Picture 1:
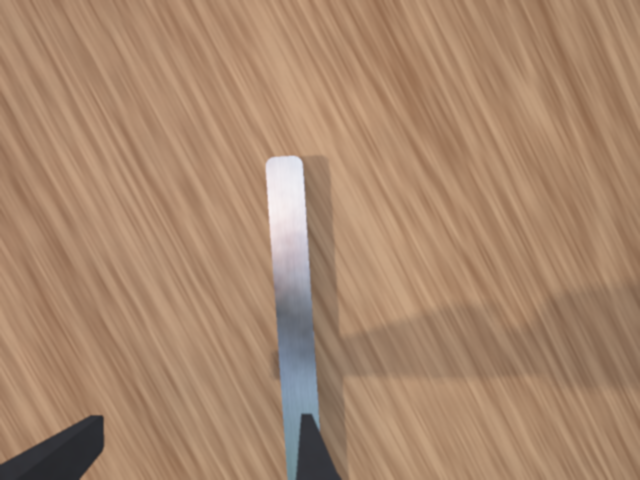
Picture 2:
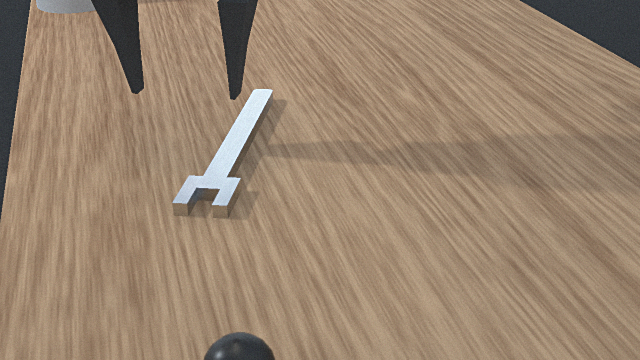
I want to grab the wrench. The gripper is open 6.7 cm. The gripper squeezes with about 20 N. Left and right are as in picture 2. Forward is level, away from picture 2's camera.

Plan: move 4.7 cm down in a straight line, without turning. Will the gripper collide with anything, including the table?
Yes
